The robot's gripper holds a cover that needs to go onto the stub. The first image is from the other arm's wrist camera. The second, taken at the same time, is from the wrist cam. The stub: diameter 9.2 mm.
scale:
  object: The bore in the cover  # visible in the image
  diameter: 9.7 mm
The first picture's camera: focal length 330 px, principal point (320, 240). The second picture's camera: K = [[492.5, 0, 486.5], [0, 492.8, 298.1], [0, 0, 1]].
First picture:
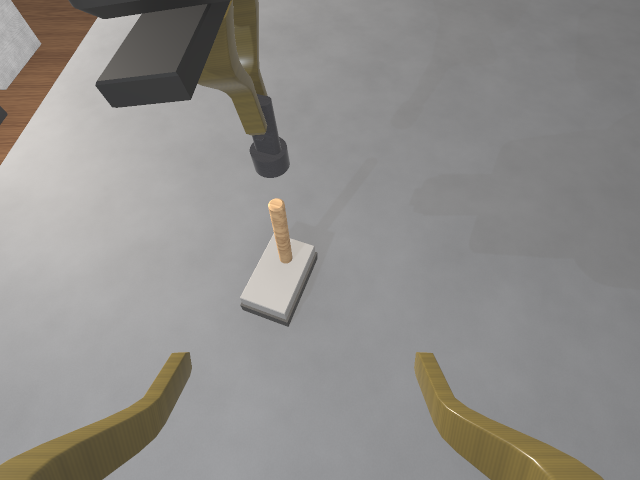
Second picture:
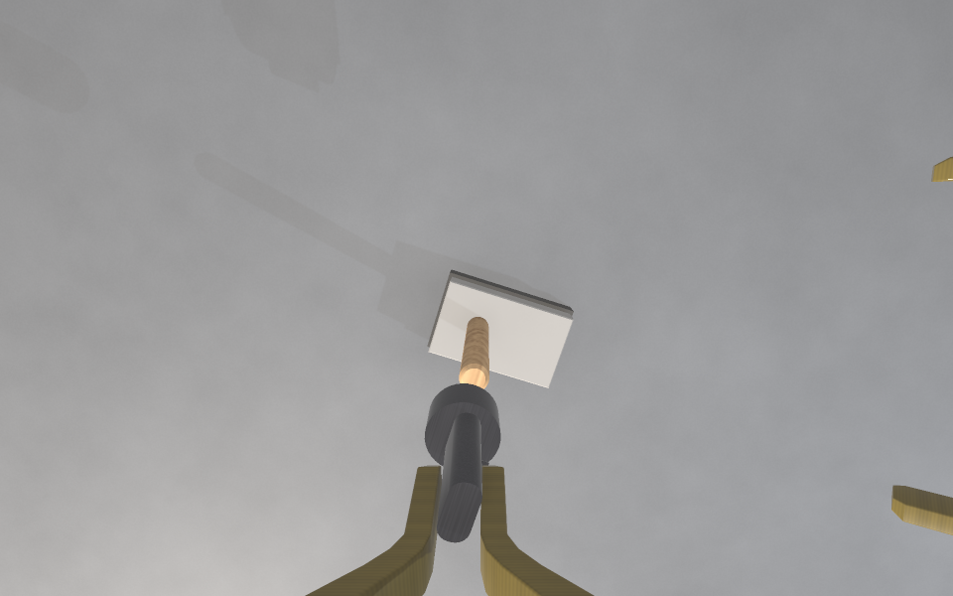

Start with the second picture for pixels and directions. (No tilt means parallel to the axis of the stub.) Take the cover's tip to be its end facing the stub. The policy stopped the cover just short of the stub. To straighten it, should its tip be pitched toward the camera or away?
Its tip should be pitched away from the camera.
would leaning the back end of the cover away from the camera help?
no
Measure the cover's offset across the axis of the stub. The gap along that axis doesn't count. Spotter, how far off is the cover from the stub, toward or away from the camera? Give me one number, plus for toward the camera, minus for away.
+1.0 mm
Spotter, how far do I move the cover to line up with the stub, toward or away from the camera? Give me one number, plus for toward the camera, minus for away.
-1.0 mm
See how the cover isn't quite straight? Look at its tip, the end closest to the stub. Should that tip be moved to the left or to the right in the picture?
Right
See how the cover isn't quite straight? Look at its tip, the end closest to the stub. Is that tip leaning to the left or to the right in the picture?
Left
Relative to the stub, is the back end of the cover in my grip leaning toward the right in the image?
Yes
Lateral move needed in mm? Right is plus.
1.9 mm
